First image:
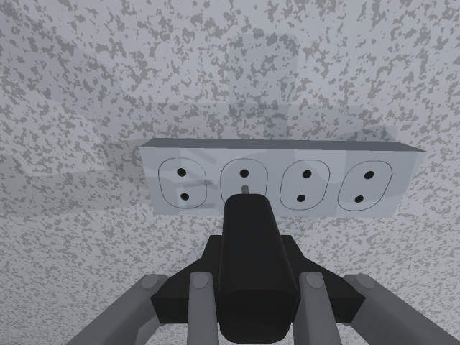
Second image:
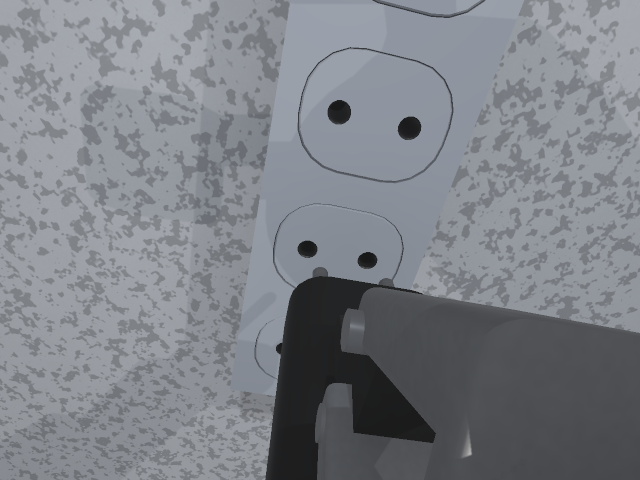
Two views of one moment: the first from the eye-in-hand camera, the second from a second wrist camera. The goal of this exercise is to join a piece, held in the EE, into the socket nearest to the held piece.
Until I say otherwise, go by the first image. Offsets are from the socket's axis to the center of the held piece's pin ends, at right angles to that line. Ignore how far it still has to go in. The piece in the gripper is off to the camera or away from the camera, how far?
Away from the camera, 4 mm.

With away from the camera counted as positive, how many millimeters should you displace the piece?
-4 mm
